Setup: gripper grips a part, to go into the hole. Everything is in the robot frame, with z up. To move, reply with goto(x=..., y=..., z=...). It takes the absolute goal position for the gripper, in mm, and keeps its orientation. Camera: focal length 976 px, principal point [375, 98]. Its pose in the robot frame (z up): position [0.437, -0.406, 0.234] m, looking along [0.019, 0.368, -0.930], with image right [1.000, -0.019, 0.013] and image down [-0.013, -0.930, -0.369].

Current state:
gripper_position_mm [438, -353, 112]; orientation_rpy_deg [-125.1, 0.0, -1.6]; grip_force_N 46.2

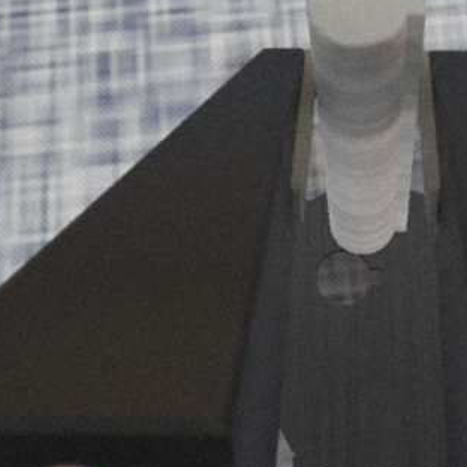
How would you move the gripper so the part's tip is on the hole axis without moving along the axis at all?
goto(x=434, y=-354, z=112)
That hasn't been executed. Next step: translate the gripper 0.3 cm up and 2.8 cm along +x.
goto(x=466, y=-353, z=115)
